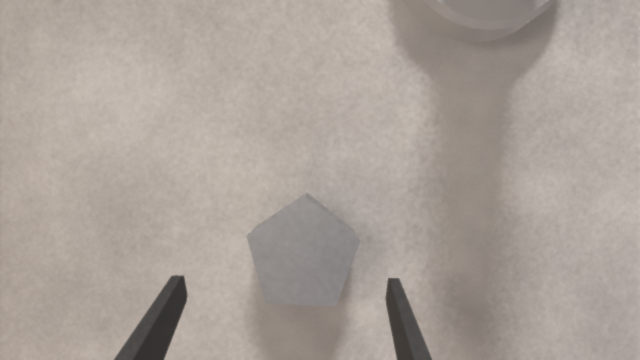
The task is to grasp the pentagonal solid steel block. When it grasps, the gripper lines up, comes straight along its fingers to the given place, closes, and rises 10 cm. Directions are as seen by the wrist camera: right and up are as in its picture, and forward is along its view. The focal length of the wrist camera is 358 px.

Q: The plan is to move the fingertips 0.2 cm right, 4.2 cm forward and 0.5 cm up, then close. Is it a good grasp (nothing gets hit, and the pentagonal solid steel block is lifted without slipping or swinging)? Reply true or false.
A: true
